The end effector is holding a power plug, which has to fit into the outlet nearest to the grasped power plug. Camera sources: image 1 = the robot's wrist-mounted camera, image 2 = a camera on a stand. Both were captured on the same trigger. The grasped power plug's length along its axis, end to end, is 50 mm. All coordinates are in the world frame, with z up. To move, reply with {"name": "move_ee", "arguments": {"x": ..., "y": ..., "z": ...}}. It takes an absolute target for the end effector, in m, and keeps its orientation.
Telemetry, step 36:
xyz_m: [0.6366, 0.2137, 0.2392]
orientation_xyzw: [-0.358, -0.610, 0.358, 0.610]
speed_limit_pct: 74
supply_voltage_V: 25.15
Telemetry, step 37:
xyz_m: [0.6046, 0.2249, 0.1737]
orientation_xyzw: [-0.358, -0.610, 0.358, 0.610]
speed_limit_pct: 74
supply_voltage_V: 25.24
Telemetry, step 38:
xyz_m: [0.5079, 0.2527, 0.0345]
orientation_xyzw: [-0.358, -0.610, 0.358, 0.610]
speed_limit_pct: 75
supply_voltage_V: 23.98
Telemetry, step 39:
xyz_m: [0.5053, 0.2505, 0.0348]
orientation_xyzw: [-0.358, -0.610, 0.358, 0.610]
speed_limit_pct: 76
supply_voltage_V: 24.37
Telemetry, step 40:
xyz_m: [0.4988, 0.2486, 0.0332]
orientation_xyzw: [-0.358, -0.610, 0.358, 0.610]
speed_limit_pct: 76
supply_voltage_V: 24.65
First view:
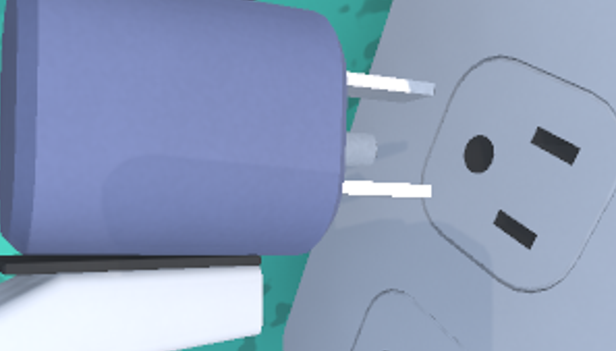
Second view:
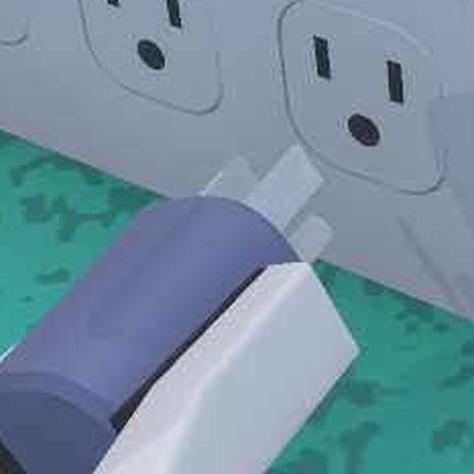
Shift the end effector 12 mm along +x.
{"name": "move_ee", "arguments": {"x": 0.5108, "y": 0.2486, "z": 0.0332}}
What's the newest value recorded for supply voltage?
24.65 V
